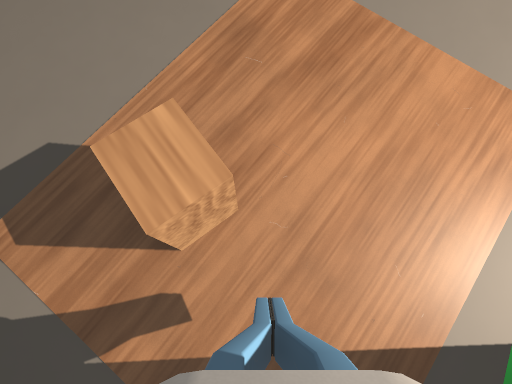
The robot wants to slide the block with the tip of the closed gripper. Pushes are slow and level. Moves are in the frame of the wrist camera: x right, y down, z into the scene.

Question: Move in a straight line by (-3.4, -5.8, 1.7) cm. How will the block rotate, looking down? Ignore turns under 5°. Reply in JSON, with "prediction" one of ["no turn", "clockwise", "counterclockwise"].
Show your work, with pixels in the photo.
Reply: The push goes from (269, 313) to (207, 196).
In the photo, it goes mostly up.
The center of mass is at (178, 184).
The push's line passes right of the center of mass.
Pushing up, right of the center of mass, turns it counterclockwise.
Answer: {"prediction": "counterclockwise"}
